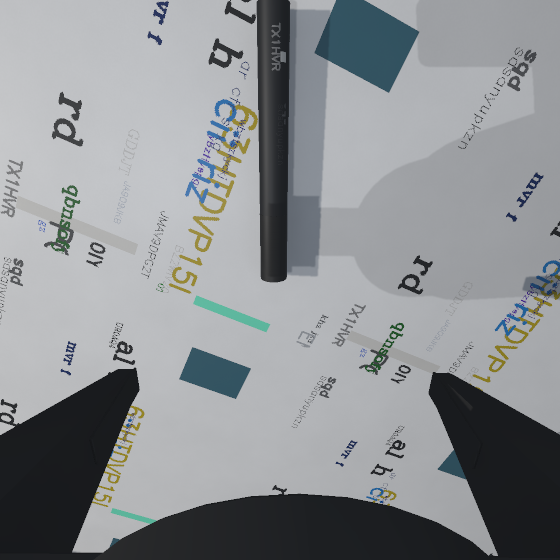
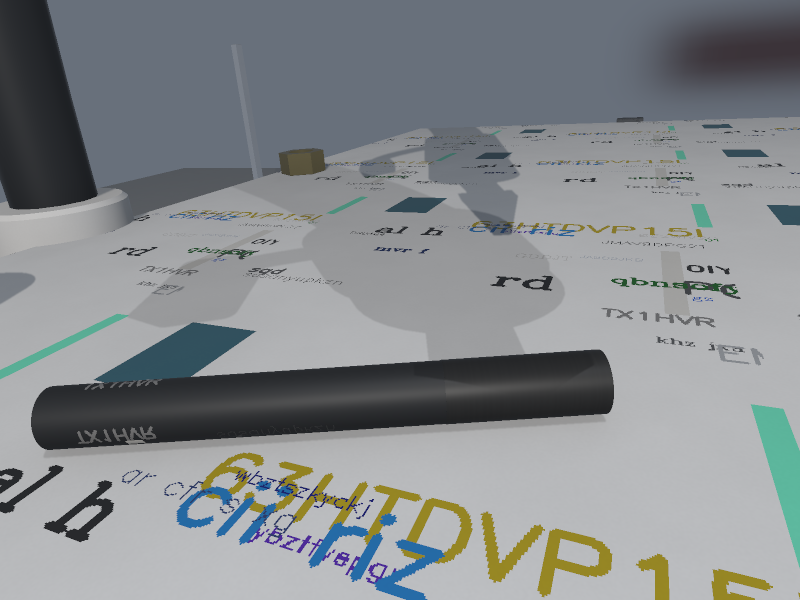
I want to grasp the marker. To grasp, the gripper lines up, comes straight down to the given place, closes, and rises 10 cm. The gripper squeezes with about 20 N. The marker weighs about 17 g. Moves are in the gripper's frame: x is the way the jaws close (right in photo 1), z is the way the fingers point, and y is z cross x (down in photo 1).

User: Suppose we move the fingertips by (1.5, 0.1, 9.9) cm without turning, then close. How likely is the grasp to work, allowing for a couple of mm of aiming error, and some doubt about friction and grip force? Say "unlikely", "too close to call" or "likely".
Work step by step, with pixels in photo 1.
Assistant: Open fingertips: (228, 270) and (387, 273)
Their height above the table: 2.2 cm
Way in: clear.
Between the pads: nothing. They close 0.6 cm short of it.
Answer: unlikely
